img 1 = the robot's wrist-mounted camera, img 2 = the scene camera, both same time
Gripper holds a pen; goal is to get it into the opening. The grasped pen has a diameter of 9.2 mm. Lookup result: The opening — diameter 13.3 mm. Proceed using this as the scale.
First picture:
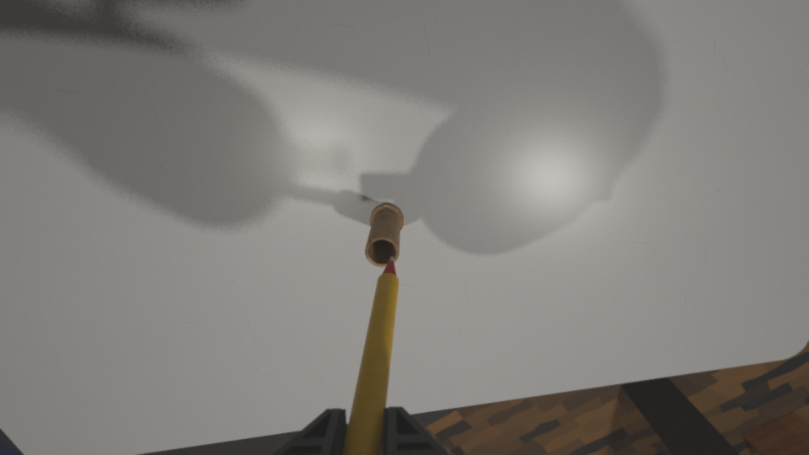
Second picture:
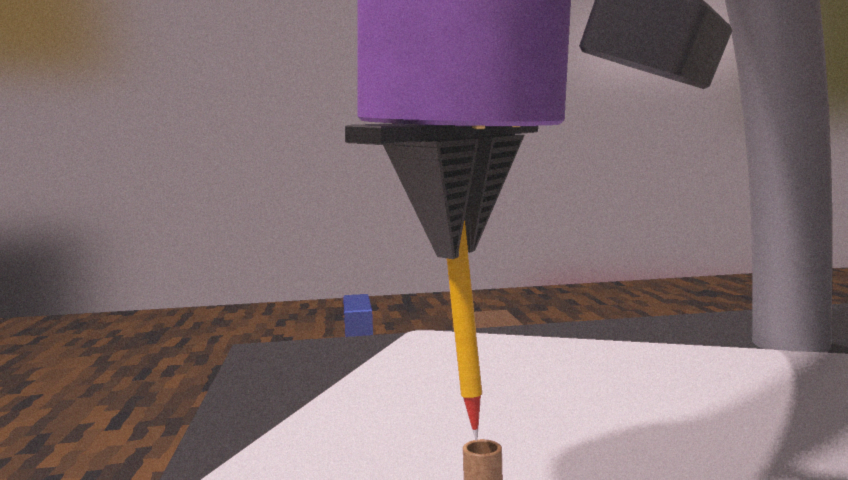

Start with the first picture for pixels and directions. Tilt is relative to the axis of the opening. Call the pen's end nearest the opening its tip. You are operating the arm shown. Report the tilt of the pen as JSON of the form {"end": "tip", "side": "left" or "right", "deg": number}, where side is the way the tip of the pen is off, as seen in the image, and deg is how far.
{"end": "tip", "side": "right", "deg": 2}

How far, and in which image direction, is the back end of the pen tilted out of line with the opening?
2° to the left

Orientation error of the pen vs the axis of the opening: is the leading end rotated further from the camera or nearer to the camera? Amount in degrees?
Nearer, 7°

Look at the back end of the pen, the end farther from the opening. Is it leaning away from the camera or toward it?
Away
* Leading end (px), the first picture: (392, 257)
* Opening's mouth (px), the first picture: (382, 252)
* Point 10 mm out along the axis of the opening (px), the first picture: (380, 261)
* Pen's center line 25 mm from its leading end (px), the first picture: (386, 290)
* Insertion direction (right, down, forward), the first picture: [0.00, -0.36, 0.93]
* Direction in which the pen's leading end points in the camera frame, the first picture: [0.05, -0.46, 0.89]
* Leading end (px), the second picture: (476, 440)
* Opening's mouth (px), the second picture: (482, 446)
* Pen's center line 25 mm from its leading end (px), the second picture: (470, 381)
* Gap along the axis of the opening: 4.9 mm
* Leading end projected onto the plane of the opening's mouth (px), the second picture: (476, 451)
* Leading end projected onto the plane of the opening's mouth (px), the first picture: (392, 252)
